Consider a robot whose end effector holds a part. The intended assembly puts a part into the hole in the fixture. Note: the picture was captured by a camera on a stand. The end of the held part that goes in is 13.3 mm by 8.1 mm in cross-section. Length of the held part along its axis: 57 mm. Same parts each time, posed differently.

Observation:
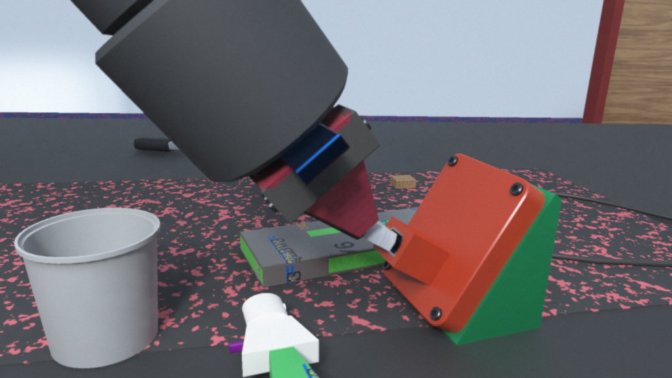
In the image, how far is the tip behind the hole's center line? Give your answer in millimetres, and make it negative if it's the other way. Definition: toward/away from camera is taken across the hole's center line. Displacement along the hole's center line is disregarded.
0
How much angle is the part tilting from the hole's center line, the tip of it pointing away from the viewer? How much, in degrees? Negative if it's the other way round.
0

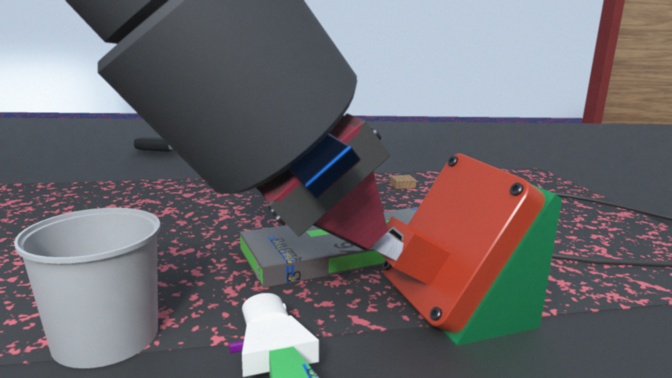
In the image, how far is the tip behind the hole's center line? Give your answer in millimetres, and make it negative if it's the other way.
-4
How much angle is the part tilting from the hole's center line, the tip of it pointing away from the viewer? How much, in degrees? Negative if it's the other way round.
4

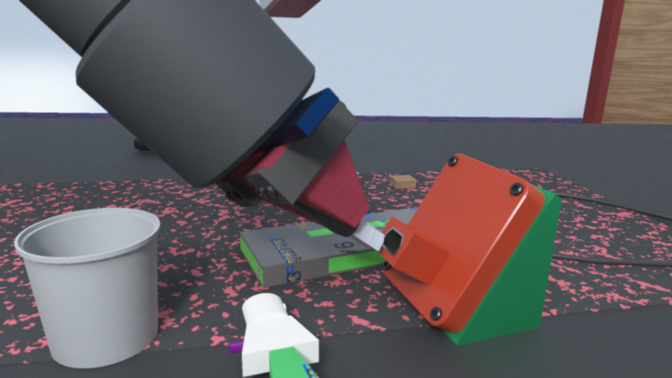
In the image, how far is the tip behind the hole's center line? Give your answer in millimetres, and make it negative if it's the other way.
4
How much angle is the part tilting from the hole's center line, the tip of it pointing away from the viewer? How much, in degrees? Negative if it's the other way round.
0

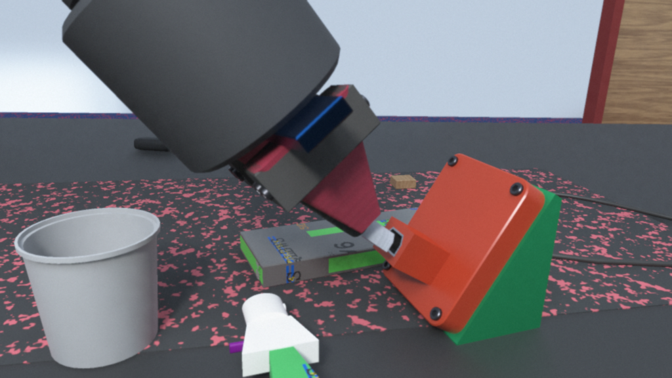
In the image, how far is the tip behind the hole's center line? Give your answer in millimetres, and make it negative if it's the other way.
-12
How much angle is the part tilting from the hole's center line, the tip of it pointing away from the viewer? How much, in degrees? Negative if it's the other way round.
5

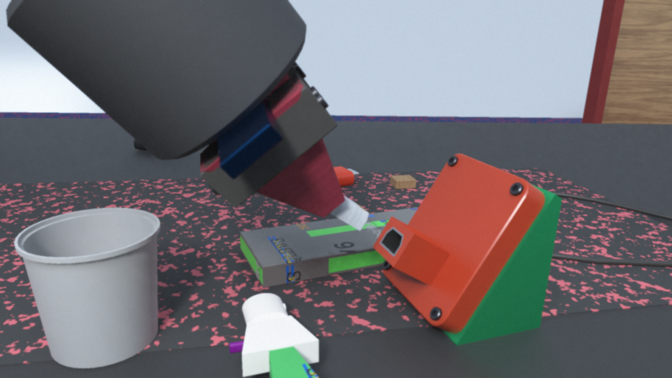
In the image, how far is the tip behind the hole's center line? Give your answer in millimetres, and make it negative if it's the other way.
-8
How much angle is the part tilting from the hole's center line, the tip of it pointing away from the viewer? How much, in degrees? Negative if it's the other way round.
0

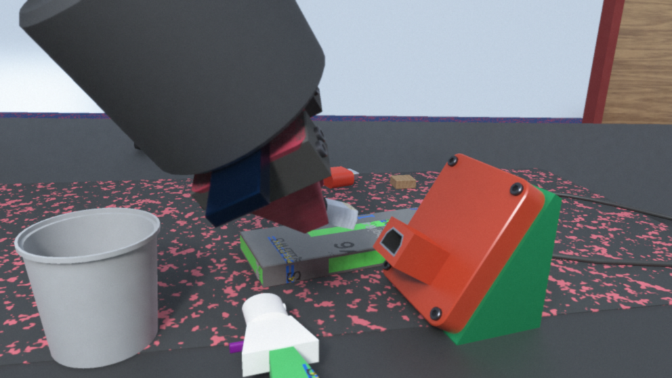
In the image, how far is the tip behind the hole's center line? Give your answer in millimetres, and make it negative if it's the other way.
1
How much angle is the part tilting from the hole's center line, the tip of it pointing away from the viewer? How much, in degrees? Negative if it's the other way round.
4

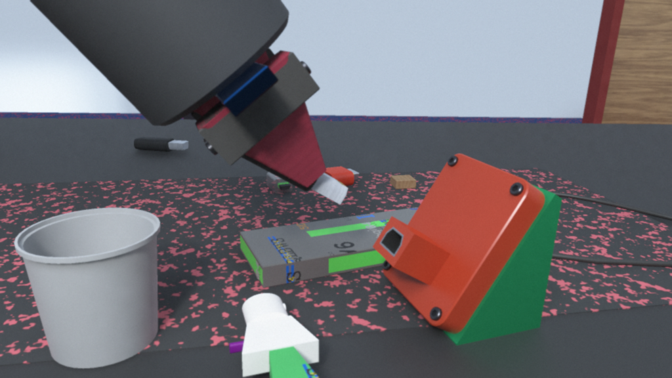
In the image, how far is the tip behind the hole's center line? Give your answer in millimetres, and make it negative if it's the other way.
14
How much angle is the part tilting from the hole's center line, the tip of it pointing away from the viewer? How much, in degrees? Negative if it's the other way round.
0

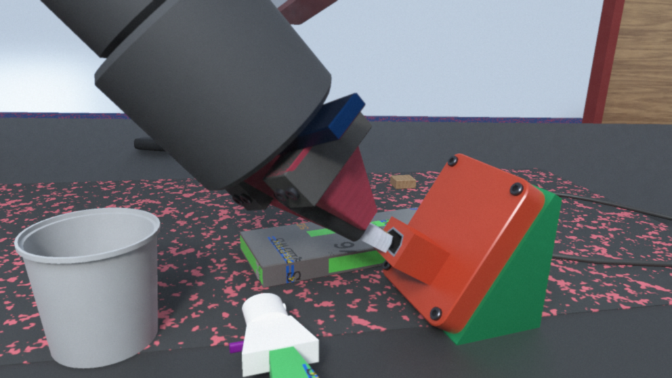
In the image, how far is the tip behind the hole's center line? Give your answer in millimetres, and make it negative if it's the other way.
6
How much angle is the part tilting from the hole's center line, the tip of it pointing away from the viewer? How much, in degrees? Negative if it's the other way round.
0
